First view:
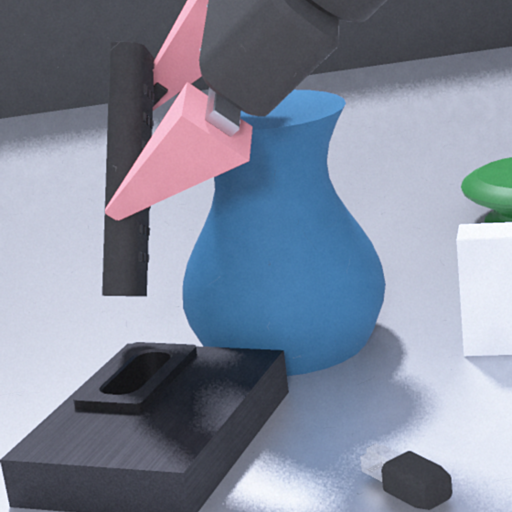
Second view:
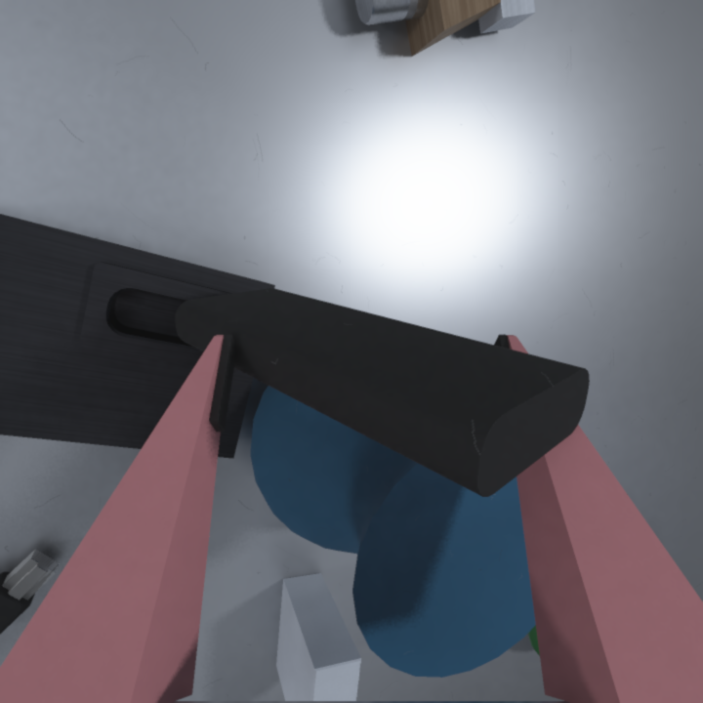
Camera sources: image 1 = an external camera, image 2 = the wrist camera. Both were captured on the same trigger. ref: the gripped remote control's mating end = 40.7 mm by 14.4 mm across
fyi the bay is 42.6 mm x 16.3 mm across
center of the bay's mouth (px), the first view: [136, 371]
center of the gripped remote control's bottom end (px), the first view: [125, 296]
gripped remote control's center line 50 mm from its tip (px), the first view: [128, 181]
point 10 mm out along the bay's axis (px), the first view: [133, 349]
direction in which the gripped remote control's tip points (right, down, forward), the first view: [-0.02, 1.00, -0.04]
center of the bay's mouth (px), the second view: [172, 321]
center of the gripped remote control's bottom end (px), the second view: [234, 314]
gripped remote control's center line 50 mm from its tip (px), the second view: [331, 349]
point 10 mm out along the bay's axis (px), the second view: [172, 325]
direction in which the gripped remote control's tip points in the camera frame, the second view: [-0.68, -0.24, 0.69]
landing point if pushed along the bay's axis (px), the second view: [225, 306]
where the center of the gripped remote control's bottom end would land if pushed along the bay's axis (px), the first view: [134, 352]
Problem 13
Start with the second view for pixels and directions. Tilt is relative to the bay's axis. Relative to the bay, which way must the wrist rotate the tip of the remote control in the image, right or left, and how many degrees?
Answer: Right, 22 degrees
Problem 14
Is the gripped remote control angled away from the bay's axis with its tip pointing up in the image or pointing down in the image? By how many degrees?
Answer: up, 5 degrees
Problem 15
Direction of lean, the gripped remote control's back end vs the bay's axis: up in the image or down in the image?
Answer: down
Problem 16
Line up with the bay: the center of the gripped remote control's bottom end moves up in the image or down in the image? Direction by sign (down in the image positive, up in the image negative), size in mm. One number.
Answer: 5.0
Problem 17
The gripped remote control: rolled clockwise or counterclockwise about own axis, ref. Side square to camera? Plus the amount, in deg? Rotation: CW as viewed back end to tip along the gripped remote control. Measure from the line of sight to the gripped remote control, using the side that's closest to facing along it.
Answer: counterclockwise, 27 degrees
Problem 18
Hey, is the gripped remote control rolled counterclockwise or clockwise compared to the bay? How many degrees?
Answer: counterclockwise, 19 degrees
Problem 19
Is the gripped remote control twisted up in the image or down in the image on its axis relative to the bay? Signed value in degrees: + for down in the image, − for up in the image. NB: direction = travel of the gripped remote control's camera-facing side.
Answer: 19
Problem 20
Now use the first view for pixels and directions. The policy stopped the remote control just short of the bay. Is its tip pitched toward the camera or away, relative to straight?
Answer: Its tip is pitched toward the camera.
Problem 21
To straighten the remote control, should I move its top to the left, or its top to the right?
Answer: Top to the left
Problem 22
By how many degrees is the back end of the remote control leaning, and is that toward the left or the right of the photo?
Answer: 11°, toward the right.
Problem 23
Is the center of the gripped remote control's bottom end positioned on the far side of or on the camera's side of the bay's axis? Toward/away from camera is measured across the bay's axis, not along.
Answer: far side
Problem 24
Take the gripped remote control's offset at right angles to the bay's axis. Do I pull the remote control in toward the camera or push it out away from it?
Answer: Pull it in toward the camera, 20.6 mm.
